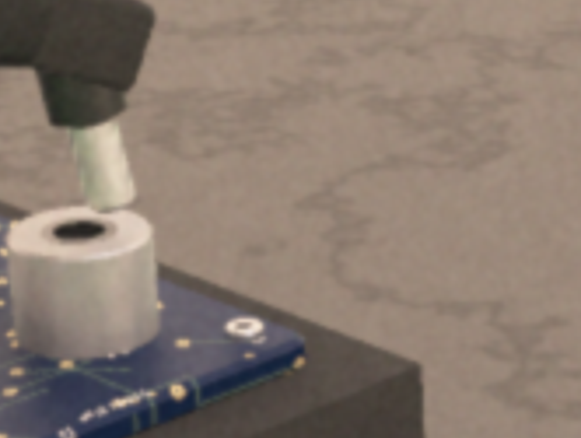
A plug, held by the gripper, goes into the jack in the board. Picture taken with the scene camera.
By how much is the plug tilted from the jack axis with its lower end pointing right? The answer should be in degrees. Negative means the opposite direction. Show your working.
Lower end at [113, 207]
10 mm back along its center line: [90, 122]
If it were straight, that would be at [106, 121]
The difference has a component of 15.5 px left
At about 9.28 px/mm, that's 15.5 / 9.28 = 1.7 mm
Its back end leans asin(1.7 / 10) = 10° that way, so its lower end points right
So: 10
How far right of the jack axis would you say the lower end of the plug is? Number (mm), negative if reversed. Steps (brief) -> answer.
Lower end at [113, 207], jack at [79, 231]
Gap along the axis ≈ 2.9 mm
Pushed straight in, it lands at [115, 231]
Its miss has a component of 35.8 px right
Scale that way ≈ 9.14 px/mm
Offset = 35.8 / 9.14 = 3.9 mm
So: 3.9
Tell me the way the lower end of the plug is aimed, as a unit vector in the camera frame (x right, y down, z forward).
[0.17, 0.90, 0.39]
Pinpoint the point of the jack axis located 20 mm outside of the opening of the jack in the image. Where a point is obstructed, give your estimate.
[64, 58]
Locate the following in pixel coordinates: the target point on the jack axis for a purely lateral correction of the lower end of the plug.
[77, 207]
